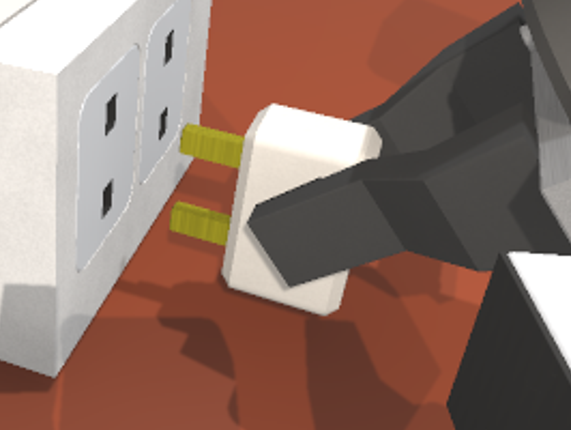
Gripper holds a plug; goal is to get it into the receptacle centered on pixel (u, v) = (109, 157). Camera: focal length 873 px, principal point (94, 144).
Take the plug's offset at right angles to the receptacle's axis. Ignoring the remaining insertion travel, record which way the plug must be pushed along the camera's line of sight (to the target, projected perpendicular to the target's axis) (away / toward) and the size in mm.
Toward, 22 mm
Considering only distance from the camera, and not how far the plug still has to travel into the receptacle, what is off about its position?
It is too far from the camera
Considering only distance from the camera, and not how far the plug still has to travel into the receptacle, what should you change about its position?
Move it closer to the camera
